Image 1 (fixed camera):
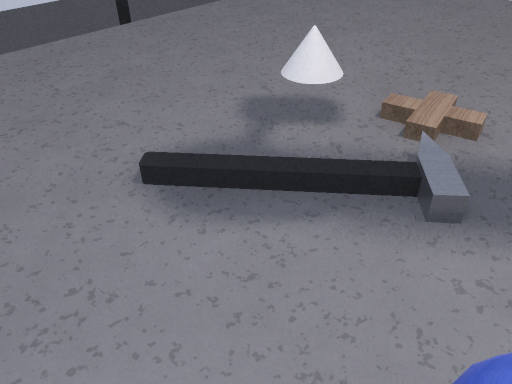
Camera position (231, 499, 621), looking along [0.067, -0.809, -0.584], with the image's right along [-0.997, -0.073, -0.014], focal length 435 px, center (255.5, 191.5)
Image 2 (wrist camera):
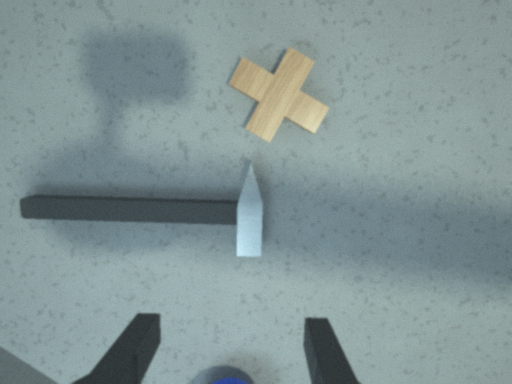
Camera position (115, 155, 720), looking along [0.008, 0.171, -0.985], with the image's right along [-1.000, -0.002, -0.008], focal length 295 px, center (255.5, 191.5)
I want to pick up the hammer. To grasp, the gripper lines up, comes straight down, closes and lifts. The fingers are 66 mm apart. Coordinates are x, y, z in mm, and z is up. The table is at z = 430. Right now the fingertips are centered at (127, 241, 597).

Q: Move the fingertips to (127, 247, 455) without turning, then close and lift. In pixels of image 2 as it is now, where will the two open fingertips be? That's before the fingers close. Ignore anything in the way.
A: (209, 238) and (280, 240)

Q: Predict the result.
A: The fingers miss it, and close on air.
